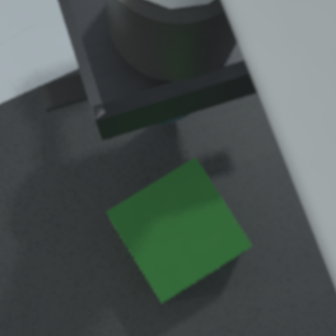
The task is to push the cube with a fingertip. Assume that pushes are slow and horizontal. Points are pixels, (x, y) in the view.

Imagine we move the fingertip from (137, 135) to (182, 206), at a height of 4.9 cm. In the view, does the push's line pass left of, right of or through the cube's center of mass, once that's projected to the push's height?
Right of it

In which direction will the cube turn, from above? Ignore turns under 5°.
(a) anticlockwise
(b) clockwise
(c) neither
b
